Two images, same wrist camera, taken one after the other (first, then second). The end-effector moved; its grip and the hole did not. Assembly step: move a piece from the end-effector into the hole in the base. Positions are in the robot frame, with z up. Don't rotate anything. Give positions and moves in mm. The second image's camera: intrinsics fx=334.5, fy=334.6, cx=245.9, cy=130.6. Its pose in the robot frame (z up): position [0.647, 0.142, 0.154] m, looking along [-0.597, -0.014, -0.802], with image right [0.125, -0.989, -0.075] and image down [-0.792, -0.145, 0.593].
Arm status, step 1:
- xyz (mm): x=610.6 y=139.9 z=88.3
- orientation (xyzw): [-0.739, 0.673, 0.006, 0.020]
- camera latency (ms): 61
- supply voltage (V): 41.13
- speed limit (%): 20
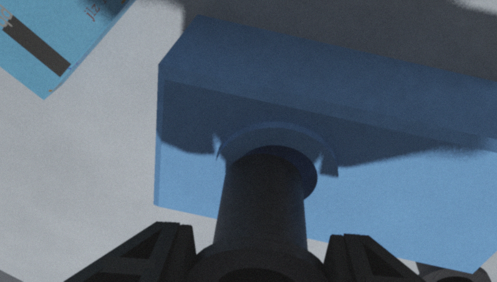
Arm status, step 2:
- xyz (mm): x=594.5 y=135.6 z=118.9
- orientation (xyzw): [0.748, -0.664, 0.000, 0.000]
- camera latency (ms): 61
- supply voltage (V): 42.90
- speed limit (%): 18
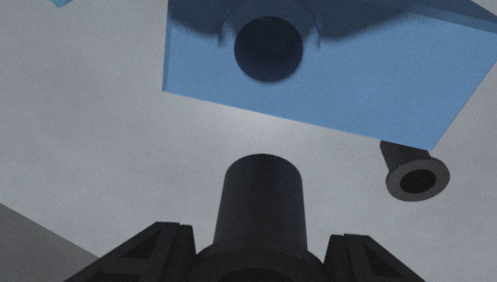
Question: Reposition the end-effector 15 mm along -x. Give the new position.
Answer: x=579.5 y=135.6 z=118.9
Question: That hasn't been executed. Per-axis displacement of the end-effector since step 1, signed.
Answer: x=-16.1 y=-4.3 z=30.6
